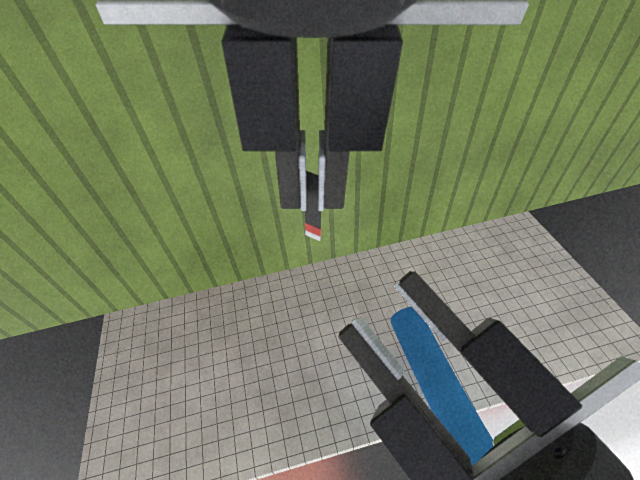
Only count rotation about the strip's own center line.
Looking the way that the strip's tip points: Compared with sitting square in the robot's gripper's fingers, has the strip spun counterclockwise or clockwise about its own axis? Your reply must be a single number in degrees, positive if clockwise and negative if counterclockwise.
29

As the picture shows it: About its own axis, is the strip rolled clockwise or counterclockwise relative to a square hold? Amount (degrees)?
29 degrees clockwise

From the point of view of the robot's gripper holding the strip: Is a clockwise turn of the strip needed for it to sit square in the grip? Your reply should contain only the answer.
no
